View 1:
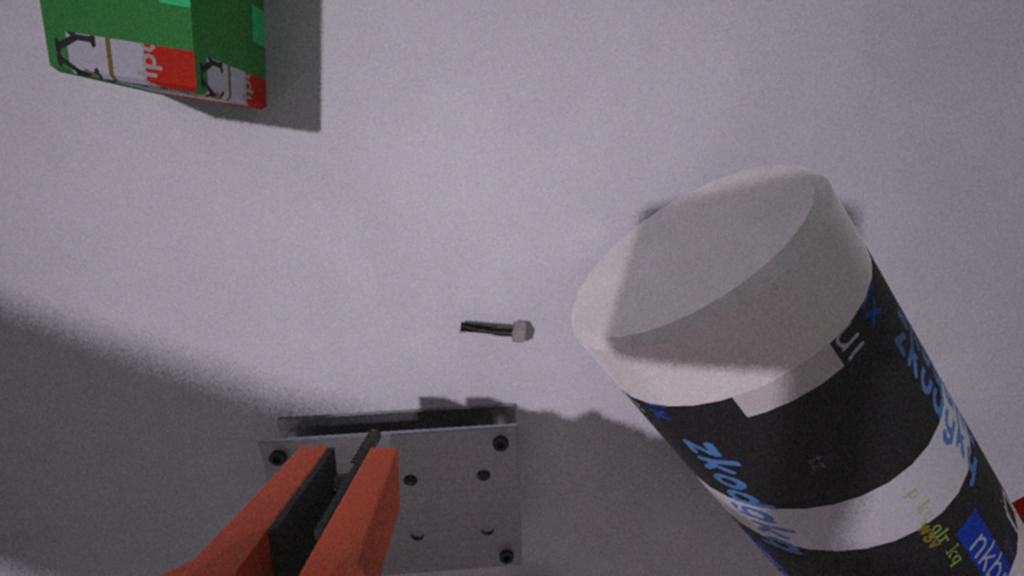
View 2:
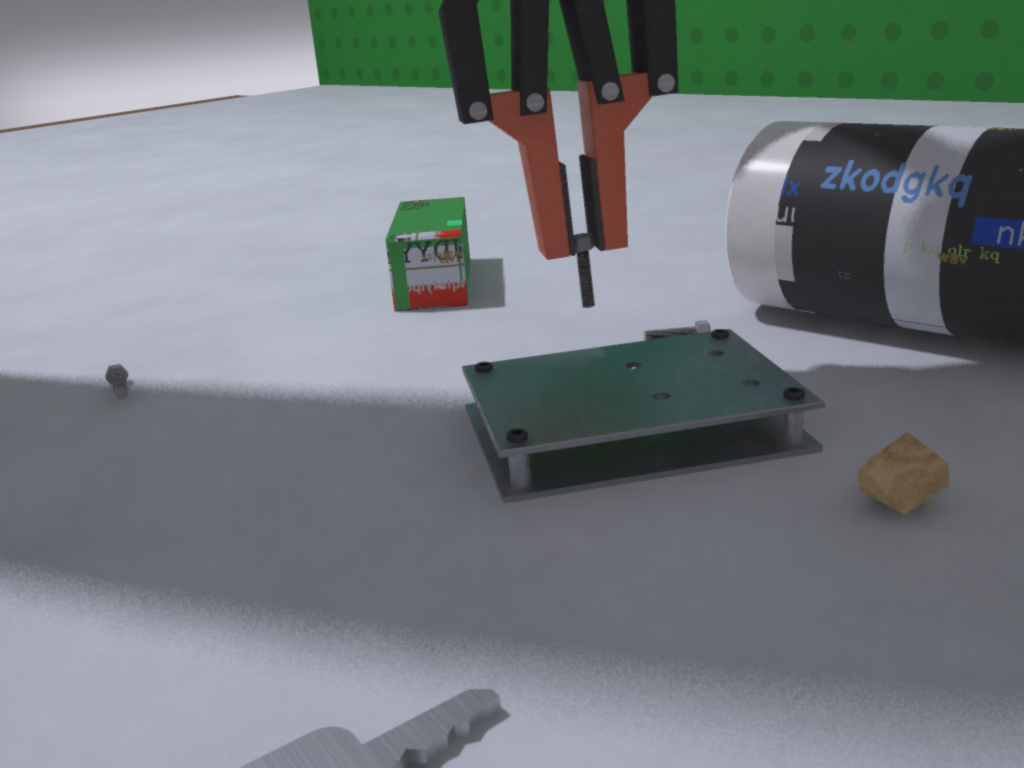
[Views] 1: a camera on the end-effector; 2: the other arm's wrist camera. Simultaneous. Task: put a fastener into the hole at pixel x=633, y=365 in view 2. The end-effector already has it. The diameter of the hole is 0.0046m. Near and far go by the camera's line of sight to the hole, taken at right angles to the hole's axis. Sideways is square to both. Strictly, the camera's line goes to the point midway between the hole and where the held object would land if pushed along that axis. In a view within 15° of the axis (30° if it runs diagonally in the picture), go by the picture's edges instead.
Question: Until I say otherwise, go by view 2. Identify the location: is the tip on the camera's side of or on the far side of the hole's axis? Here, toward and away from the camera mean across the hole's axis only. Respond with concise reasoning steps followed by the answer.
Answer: View 2: tip at (588, 306), hole at (633, 365)
View 1: tip at (375, 435), hole at (410, 480)
Let g be the gap along the axis, d the offset away from view 2's camera, and s the offset to the right in view 2
s ≈ -12.0 mm
In view 2 it looks 17.5 mm out along the axis: 0.93 g + 0.37 d + 0.01 s = 17.5
In view 1 it looks -9.6 mm out along the axis: 0.67 g - 0.74 d - 0.03 s = -9.6
Solving: g = 10.0 mm, d = 22.5 mm
Answer: Far side

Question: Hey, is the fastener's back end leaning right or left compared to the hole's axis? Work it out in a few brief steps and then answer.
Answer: Tip at (588, 306)
20 mm back along its center line: (581, 238)
If it were straight, that would be at (585, 239)
The difference has a component of 4.6 px left
At about 3.53 px/mm, that's 4.6 / 3.53 = 1.3 mm
Its back end leans asin(1.3 / 20) = 4° that way, so its tip points right
Answer: Left

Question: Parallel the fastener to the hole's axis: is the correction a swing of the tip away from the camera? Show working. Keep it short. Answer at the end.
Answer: Tip at (588, 306)
20 mm back along its center line: (581, 238)
If it were straight, that would be at (585, 239)
The difference has a component of 0.9 px away from the camera
At about 0.87 px/mm, that's 0.9 / 0.87 = 1.0 mm
Its back end leans asin(1.0 / 20) = 3° that way, so its tip points towards the camera
Answer: Yes
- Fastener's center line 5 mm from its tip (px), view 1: (368, 445)
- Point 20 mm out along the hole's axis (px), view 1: (396, 532)
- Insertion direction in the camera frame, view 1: [-0.05, -0.28, 0.96]
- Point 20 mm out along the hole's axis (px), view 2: (631, 295)
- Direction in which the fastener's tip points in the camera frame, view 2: [0.13, 0.94, 0.32]
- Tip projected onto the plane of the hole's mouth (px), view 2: (590, 338)
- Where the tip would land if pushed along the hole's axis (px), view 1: (383, 414)
